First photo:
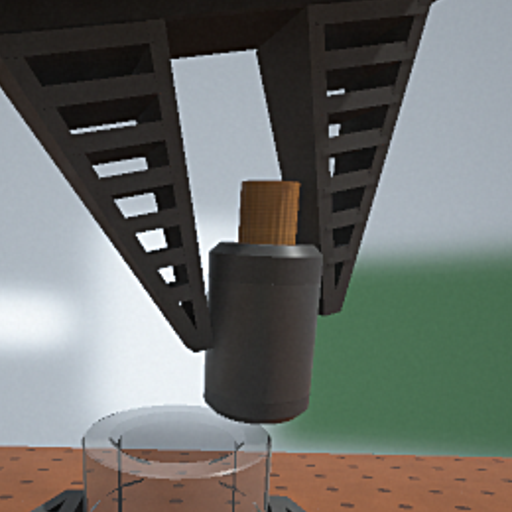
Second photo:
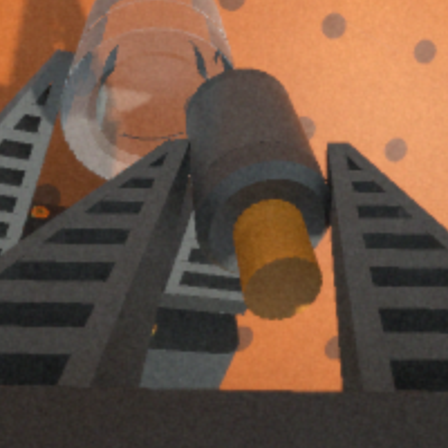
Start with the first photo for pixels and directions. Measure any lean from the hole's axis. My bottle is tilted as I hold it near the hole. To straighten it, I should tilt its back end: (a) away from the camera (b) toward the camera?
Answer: a
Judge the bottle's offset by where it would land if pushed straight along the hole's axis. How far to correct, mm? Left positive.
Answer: 17 mm
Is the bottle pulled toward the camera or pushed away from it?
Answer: pushed
